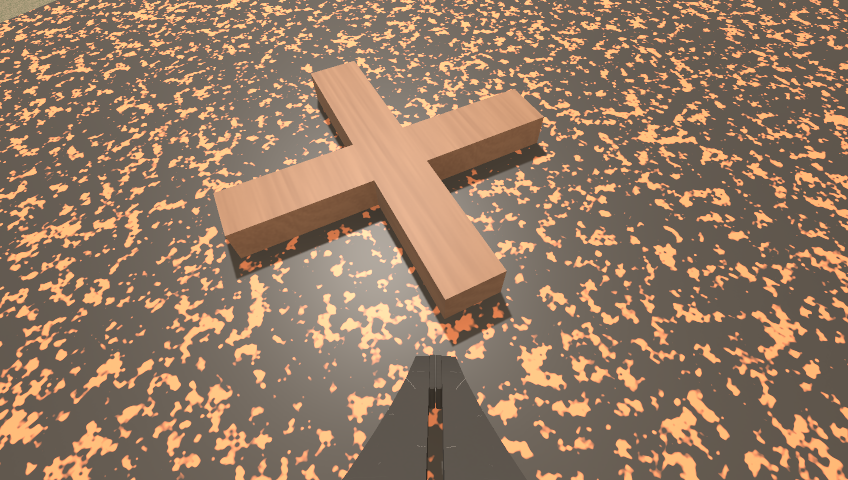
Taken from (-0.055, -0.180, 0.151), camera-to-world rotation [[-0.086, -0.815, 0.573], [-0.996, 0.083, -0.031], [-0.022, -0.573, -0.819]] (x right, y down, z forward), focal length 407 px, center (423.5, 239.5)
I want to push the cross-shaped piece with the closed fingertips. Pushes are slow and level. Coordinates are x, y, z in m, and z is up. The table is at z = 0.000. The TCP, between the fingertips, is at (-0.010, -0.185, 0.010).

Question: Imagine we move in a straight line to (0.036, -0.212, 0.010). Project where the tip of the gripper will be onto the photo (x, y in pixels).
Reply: (489, 247)

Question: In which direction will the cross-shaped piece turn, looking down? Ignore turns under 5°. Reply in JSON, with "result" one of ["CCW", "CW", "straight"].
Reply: {"result": "CCW"}

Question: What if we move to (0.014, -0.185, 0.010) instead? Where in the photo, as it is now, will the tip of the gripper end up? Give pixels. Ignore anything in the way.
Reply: (429, 303)
